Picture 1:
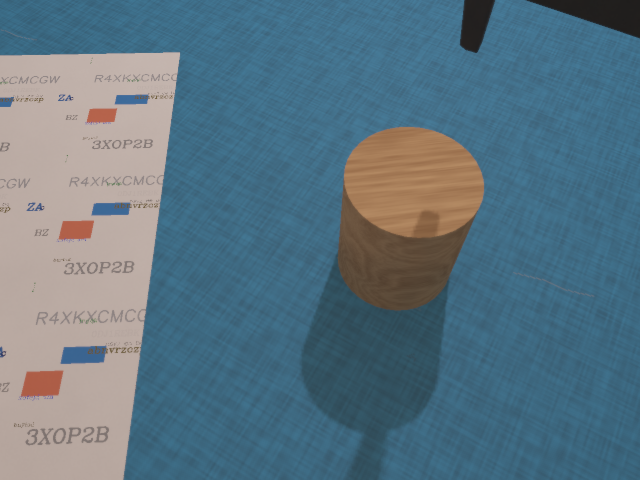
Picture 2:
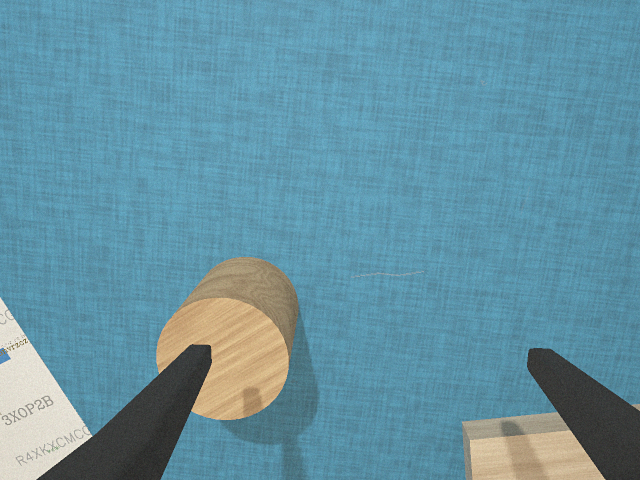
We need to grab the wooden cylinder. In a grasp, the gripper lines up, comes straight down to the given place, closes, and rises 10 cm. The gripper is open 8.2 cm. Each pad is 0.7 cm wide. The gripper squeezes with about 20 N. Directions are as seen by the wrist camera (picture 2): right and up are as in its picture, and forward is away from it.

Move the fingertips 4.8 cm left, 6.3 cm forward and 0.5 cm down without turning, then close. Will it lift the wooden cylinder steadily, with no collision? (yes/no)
yes

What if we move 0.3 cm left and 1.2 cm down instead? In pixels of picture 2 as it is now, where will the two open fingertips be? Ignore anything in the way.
[199, 399] and [515, 403]

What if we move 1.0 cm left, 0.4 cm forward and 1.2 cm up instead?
[178, 308] and [486, 311]
